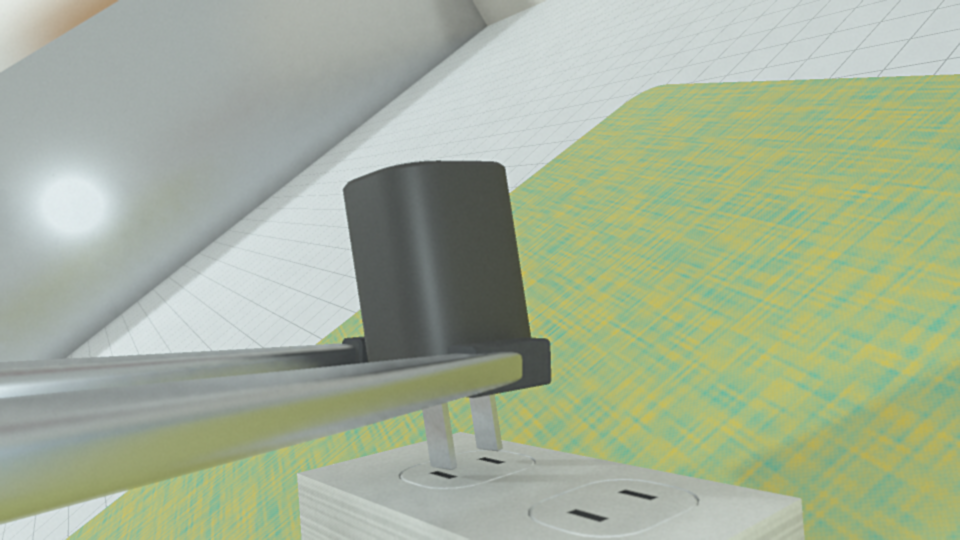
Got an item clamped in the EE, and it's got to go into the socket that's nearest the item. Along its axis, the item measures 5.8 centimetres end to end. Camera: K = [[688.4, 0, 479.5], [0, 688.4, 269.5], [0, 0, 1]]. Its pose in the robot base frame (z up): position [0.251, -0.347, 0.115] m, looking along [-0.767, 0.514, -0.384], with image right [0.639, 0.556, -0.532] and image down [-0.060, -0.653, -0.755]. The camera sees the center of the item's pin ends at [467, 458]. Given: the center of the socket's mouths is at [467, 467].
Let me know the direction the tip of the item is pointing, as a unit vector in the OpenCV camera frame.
[0.15, 0.99, -0.01]
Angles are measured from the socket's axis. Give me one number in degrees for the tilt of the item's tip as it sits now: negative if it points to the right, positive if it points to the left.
-4.4°
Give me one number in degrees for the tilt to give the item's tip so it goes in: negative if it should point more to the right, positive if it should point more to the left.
+4.4°
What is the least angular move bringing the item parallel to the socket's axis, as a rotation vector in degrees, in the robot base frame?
[-4, 2, -2]
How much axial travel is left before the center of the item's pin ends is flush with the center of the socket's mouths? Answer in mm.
2.5 mm
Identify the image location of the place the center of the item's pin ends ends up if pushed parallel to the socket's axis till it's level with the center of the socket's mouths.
[468, 471]
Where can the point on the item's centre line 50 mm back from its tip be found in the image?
[430, 213]
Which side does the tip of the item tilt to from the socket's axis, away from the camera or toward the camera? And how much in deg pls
Away, 0.1 degrees
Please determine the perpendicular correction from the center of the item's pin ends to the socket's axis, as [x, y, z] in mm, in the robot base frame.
[-2.3, 1.3, -1.0]
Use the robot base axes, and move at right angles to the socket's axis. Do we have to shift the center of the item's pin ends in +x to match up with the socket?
No
